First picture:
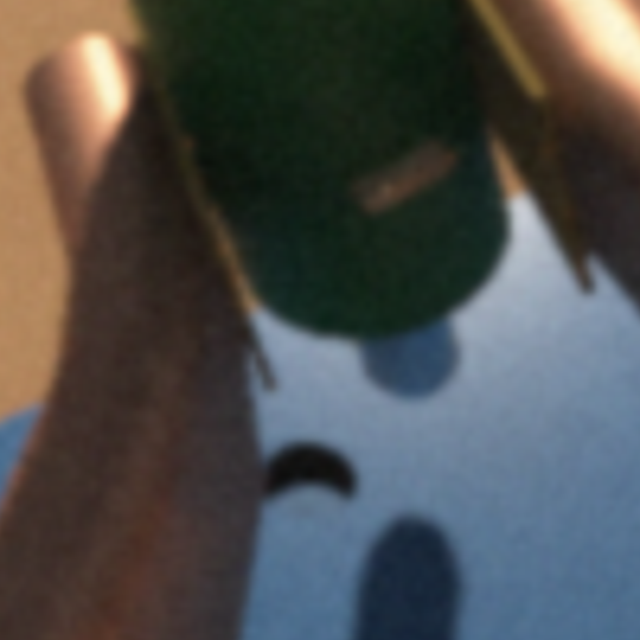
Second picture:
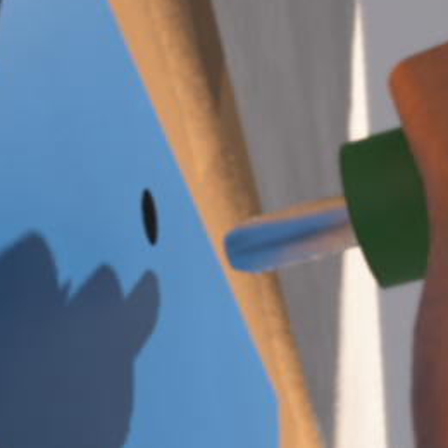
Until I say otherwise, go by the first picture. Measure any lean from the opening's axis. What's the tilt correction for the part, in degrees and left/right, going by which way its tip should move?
10° left
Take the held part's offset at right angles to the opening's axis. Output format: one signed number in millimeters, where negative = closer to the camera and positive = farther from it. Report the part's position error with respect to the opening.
3.6
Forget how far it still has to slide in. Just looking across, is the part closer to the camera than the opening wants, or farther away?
farther away
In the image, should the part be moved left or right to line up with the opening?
Left
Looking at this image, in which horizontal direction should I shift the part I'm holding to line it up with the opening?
To the left.
